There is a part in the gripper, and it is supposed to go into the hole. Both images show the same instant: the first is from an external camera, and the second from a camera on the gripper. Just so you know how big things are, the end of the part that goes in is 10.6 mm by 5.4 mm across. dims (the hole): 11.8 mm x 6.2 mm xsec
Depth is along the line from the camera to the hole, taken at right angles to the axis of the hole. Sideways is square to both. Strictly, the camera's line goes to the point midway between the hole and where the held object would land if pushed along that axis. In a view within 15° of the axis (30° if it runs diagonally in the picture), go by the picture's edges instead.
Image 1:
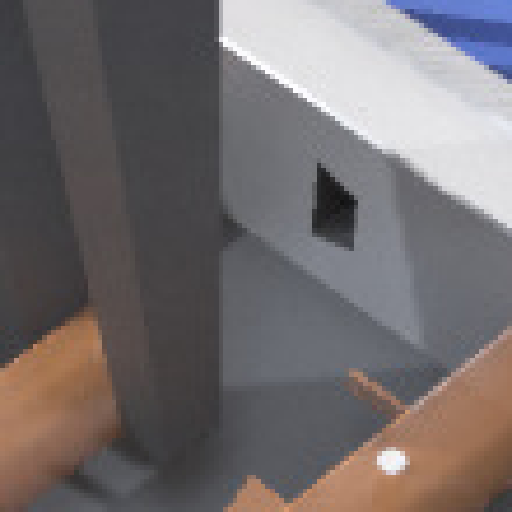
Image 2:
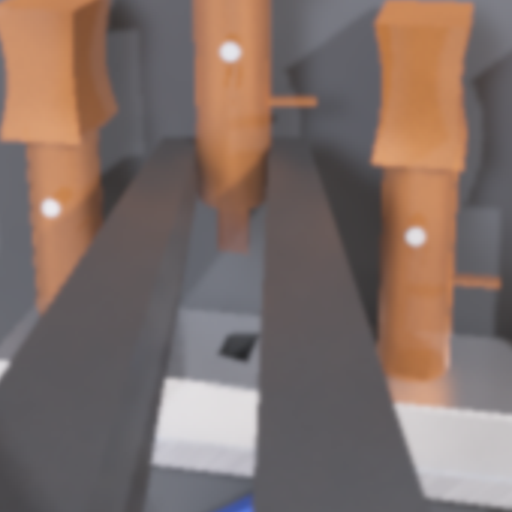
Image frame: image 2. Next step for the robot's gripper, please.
Roll the part 11.0° clockwise, as seen from its rear end. Shift the part 1.8 mm away from the camera. Then push it straight in.
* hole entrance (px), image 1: (334, 211)
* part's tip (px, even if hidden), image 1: (200, 300)
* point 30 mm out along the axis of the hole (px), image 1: (148, 350)
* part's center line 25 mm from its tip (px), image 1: (36, 421)
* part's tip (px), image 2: (234, 242)
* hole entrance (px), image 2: (238, 345)
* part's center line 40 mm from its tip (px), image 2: (231, 25)
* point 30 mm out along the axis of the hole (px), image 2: (236, 196)
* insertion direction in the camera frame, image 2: [0.00, 0.96, 0.28]
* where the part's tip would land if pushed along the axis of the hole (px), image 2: (236, 350)
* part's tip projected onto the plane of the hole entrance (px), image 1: (335, 199)
